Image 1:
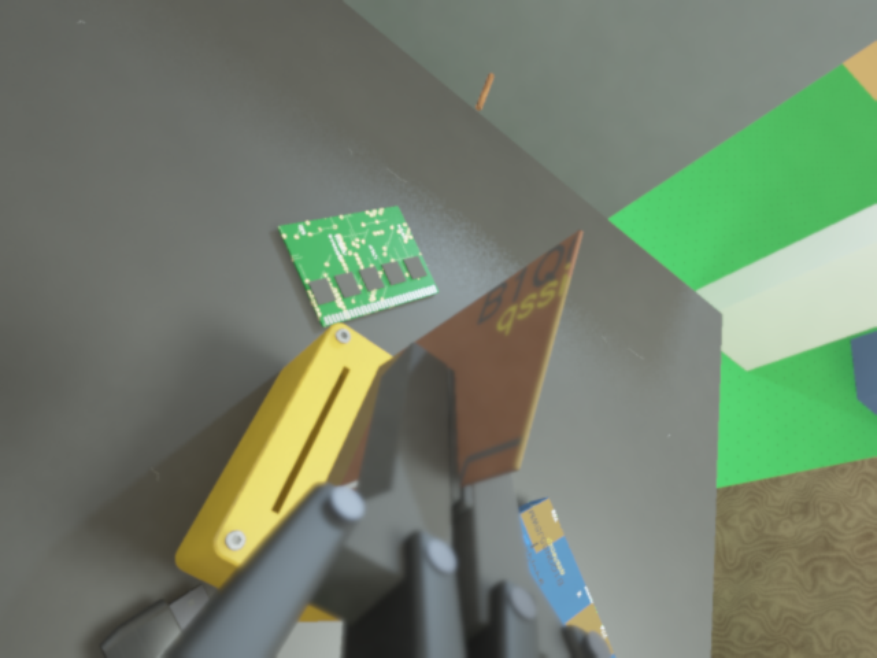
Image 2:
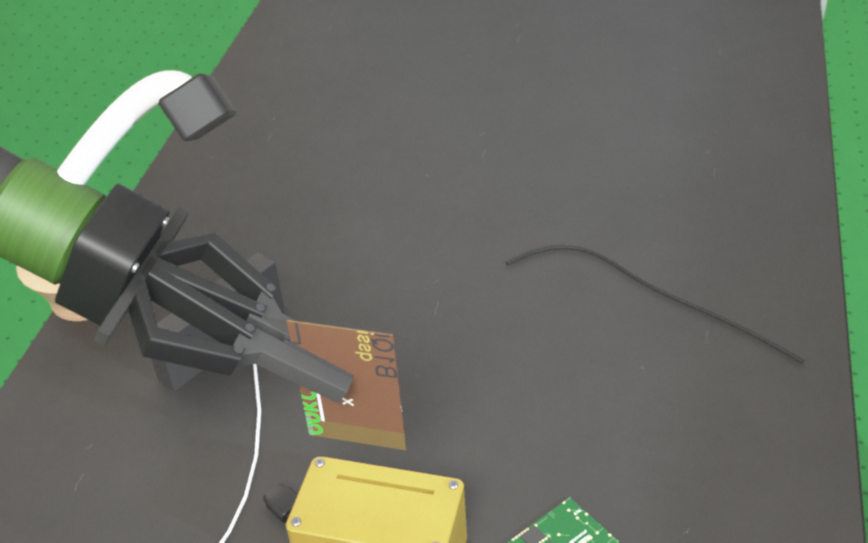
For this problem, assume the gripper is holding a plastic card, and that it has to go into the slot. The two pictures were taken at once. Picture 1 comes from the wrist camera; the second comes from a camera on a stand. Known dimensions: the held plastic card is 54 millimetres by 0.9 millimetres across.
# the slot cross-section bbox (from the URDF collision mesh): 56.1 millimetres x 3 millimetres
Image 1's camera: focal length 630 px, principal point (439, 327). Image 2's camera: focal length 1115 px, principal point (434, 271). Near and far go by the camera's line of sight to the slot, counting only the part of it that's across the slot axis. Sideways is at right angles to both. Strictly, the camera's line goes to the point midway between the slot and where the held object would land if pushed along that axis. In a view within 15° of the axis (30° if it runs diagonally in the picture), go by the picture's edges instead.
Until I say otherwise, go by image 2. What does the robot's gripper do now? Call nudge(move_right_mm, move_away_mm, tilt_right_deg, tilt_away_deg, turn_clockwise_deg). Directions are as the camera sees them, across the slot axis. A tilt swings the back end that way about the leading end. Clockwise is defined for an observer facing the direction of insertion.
nudge(11.4, -4.5, 0, 0, 0)
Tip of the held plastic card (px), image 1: (343, 443)
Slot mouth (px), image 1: (313, 434)
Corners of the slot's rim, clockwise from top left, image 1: (344, 365), (351, 369), (278, 515), (270, 510)
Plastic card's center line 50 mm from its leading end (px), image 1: (442, 391)
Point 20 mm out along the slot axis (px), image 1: (339, 418)
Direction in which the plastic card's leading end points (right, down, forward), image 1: [-0.54, 0.36, 0.76]
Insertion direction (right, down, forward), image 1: [-0.54, 0.36, 0.76]
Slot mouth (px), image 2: (385, 484)
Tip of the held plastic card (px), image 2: (357, 442)
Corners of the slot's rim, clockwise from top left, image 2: (337, 474), (434, 490), (433, 494), (336, 478)
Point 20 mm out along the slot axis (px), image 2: (381, 461)
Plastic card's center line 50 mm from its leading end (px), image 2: (347, 378)
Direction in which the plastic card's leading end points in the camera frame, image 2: [0.06, 0.75, 0.66]
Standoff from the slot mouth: 33.8 mm
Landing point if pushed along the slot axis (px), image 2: (363, 481)
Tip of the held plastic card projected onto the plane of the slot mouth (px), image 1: (298, 467)
